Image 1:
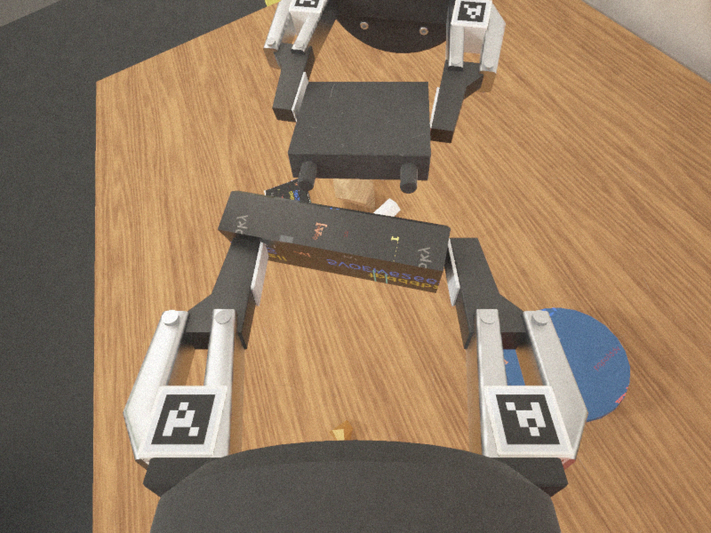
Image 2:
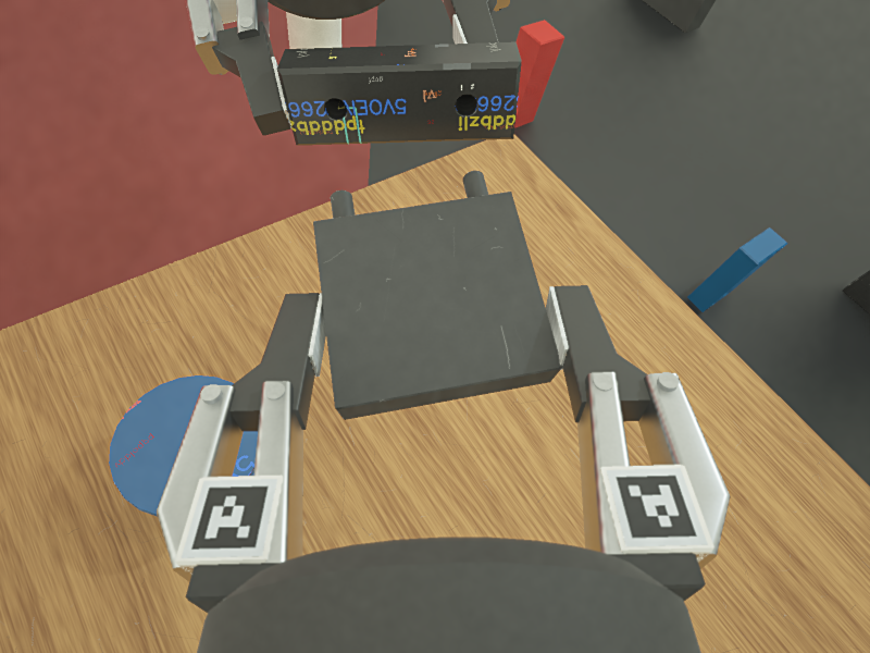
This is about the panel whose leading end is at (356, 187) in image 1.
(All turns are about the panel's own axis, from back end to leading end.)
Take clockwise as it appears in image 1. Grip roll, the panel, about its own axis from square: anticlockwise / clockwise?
anticlockwise
